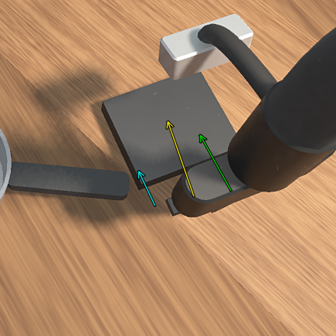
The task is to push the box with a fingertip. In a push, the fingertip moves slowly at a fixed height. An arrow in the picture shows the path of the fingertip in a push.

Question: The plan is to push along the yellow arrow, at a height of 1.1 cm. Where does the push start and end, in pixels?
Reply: From (193, 196) to (167, 121)

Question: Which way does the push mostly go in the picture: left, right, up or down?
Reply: up

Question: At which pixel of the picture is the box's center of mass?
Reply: (169, 127)

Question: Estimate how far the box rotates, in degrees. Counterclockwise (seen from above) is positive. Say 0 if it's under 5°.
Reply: 0
